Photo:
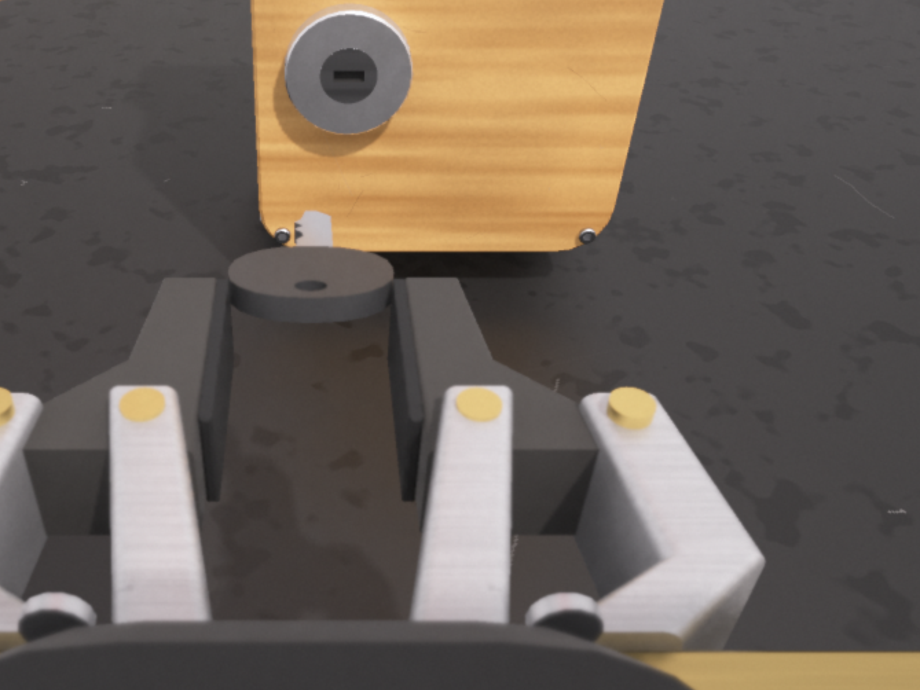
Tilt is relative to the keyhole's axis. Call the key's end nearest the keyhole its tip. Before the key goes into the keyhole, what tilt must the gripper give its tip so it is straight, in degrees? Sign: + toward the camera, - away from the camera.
+16°

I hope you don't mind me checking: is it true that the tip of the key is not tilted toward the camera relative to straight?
Yes

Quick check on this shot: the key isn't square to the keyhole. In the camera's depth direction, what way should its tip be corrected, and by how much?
Toward the camera, 16°

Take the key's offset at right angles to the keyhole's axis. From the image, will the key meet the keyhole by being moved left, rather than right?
No

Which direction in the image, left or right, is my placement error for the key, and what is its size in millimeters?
Left, 7.9 mm

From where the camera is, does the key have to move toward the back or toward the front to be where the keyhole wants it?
back

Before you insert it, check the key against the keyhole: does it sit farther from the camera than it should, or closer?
Closer
